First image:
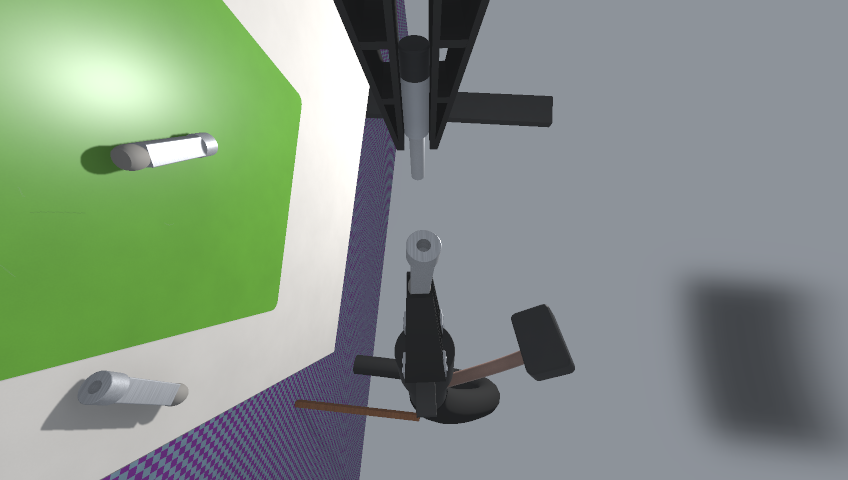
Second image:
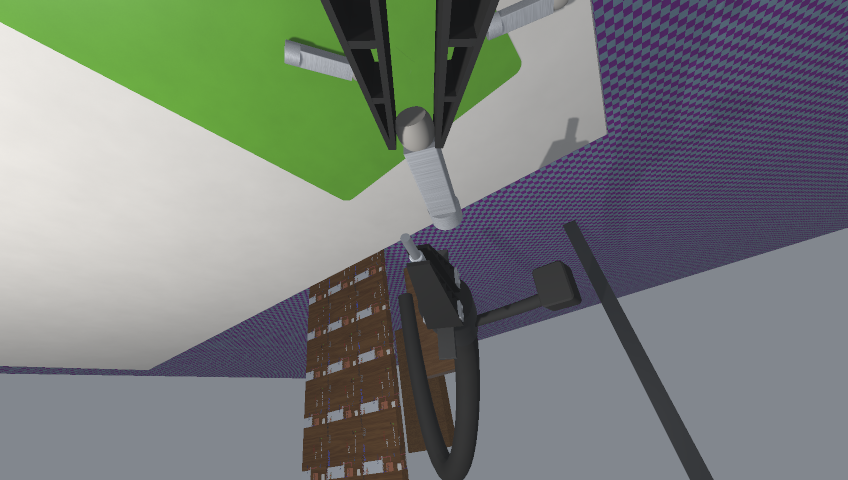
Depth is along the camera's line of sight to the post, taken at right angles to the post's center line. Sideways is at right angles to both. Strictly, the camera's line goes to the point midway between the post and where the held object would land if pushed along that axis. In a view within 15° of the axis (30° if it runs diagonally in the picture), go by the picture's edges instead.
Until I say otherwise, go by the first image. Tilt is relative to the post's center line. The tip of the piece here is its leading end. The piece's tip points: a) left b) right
b

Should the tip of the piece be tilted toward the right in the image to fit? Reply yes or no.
no

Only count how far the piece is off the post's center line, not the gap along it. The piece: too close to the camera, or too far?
Too close

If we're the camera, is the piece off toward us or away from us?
toward us

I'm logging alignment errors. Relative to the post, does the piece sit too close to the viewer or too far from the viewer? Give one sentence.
It sits too close to the viewer.

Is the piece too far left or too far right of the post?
right

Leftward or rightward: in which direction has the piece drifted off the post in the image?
Rightward

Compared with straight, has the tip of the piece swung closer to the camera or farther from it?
closer
